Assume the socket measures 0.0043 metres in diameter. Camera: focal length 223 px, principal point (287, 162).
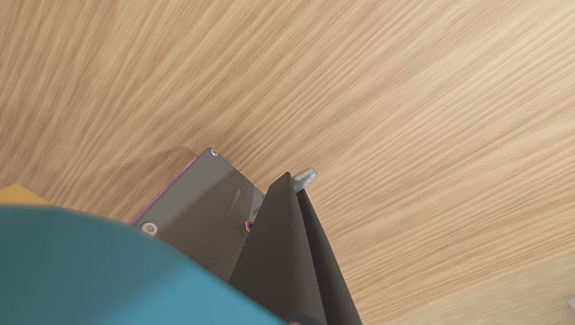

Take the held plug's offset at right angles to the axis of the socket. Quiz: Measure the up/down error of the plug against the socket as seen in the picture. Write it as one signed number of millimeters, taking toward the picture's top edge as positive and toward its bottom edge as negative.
+5 mm
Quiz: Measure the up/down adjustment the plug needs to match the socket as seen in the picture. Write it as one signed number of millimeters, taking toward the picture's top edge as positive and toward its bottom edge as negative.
-5 mm
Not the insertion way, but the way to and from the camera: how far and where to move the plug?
8 mm closer to the camera
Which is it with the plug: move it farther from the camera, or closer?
Move it closer to the camera, 8 mm.
